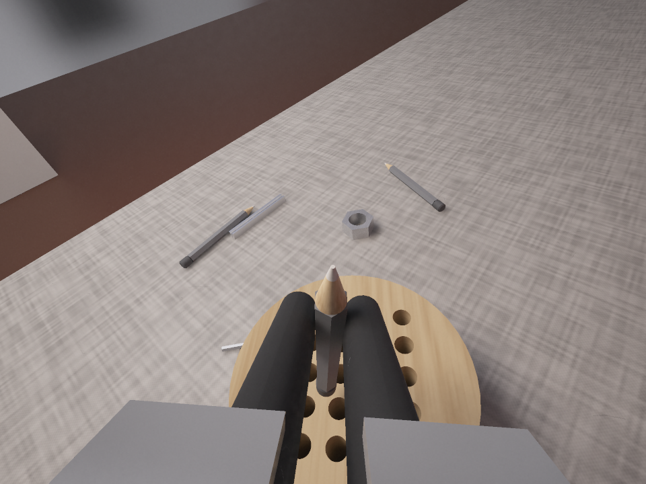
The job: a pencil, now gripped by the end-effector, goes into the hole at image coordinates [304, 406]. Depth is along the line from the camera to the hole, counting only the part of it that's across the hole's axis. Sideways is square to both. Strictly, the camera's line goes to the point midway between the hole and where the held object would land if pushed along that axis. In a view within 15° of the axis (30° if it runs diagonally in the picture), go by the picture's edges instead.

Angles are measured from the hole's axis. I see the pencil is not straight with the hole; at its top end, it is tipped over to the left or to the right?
It is tipped to the right.
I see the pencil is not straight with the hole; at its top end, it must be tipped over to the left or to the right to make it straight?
It must be tipped to the left.
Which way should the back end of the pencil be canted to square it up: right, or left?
It should be canted left.
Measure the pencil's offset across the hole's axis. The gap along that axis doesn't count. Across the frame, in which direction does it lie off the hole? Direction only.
right
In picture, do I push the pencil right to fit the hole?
No
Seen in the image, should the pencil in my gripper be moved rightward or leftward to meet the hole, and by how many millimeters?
Leftward, 11.9 mm
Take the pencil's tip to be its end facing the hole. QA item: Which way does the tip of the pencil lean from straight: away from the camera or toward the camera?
The tip leans 9.5° away from the camera.
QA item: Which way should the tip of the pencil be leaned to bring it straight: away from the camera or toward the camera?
The tip should be leaned 9.5° toward the camera.
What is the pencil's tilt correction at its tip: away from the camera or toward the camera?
The tip needs 9.5° toward the camera.
